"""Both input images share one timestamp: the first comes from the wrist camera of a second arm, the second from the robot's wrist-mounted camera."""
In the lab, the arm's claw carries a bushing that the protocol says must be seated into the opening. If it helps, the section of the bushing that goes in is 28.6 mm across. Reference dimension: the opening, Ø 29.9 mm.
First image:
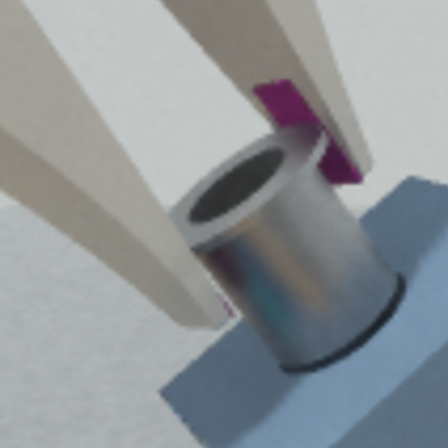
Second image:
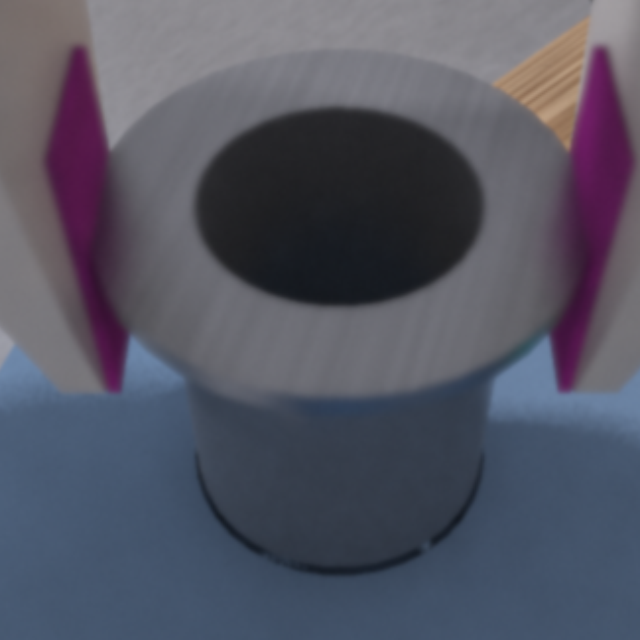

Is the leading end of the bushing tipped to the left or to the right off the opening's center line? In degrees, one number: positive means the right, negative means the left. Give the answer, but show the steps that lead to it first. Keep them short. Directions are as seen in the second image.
Leading end at [339, 441]
30 mm back along its center line: [339, 227]
If it were straight, that would be at [339, 226]
The difference has a component of 0.4 px to the right
At about 12.54 px/mm, that's 0.4 / 12.54 = 0.0 mm
Its tail end leans asin(0.0 / 30) = 0° that way
Answer: 0
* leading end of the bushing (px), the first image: [335, 314]
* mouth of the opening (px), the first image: [341, 321]
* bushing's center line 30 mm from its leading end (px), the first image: [246, 197]
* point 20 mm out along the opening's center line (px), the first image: [283, 243]
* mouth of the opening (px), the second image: [339, 447]
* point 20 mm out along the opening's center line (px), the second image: [339, 319]
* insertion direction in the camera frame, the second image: [0.00, 0.61, 0.79]
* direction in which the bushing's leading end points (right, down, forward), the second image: [0.00, 0.61, 0.80]
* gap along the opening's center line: 1.7 mm
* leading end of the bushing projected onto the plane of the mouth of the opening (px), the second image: [339, 451]
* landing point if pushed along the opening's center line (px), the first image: [340, 321]
